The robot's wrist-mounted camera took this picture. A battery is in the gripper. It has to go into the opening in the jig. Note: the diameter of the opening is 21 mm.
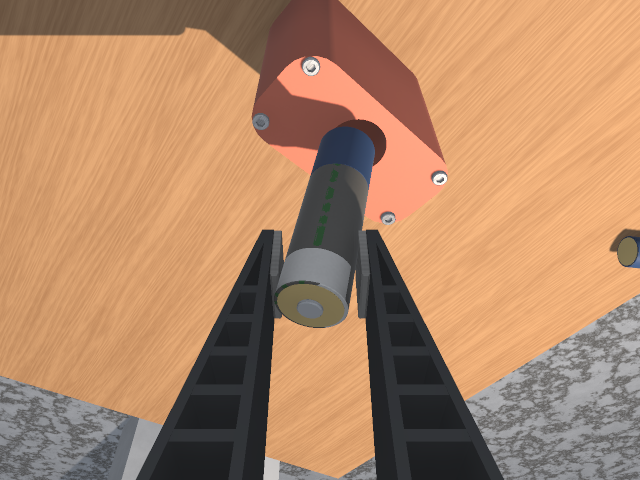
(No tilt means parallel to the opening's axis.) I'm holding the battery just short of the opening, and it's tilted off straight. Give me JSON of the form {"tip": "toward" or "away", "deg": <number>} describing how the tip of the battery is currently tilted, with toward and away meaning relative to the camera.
{"tip": "toward", "deg": 3}

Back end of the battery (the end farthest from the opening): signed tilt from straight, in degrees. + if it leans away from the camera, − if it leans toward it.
3°

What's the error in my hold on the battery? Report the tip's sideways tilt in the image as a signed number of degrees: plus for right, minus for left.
10°

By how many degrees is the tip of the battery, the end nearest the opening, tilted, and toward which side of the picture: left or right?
10° to the right

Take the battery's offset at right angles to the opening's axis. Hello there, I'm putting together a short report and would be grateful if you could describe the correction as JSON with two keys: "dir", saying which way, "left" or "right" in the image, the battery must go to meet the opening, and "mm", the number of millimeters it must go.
{"dir": "right", "mm": 3.3}

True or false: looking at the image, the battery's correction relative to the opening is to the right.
True

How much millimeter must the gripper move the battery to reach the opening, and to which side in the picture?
3.3 mm to the right

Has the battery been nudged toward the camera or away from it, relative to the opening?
Toward it
